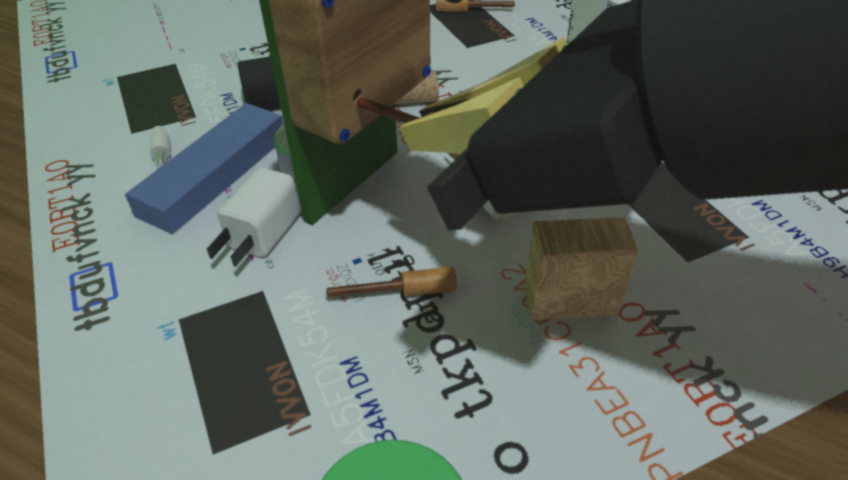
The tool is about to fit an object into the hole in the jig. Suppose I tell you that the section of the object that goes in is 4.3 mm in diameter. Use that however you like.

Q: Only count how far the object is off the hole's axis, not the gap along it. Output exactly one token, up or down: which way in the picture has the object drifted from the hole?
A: down
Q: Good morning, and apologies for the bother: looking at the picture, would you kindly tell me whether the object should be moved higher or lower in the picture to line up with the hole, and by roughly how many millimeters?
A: Higher, by 1.9 mm
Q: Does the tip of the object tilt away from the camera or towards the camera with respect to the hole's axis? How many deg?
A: towards, 1.3°
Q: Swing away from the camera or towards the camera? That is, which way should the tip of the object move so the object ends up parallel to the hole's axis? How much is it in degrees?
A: away, 1.3°
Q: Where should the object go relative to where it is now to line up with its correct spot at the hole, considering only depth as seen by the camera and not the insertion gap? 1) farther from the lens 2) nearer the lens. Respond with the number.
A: 2
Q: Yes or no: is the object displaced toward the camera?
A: No
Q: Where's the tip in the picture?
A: (358, 101)
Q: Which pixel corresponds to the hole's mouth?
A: (357, 96)
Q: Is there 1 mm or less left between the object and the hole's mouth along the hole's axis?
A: yes
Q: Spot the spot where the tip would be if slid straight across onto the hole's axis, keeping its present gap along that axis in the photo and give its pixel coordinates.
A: (358, 96)
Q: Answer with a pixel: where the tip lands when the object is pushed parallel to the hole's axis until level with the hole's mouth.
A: (358, 101)
